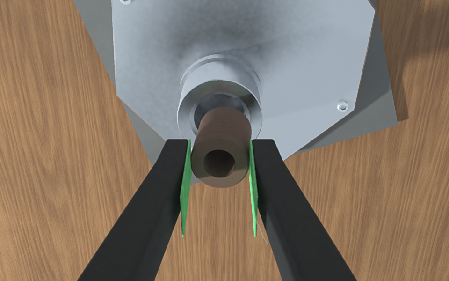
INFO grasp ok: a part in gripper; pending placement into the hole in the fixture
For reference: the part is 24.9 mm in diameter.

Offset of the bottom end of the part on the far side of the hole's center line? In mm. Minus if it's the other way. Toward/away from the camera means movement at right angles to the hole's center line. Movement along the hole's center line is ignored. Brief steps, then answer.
Leading end at [225, 130], hole at [219, 120]
Gap along the axis ≈ 5.4 mm
Pushed straight in, it lands at [225, 125]
Its miss has a component of 5.9 px farther from the camera
Scale that way ≈ 1.88 px/mm
Offset = 5.9 / 1.88 = 3.1 mm
=> 3.1
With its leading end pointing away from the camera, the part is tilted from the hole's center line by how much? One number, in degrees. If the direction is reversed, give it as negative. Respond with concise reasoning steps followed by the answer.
Leading end at [225, 130]
30 mm back along its center line: [219, 163]
If it were straight, that would be at [225, 163]
The difference has a component of 0.0 px closer to the camera
At about 2.08 px/mm, that's 0.0 / 2.08 = 0.0 mm
Its back end leans asin(0.0 / 30) = 0° that way
=> 0
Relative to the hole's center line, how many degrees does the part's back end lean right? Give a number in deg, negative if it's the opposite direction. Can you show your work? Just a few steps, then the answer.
Leading end at [225, 130]
30 mm back along its center line: [219, 163]
If it were straight, that would be at [225, 163]
The difference has a component of 5.8 px left
At about 2.41 px/mm, that's 5.8 / 2.41 = 2.4 mm
Its back end leans asin(2.4 / 30) = 5° that way, so its leading end points right
=> -5
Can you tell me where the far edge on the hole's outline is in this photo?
[219, 143]
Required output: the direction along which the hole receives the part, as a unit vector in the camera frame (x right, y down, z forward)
[0.00, -0.47, 0.88]
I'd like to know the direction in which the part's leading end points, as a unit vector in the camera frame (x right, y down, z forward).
[0.08, -0.47, 0.88]
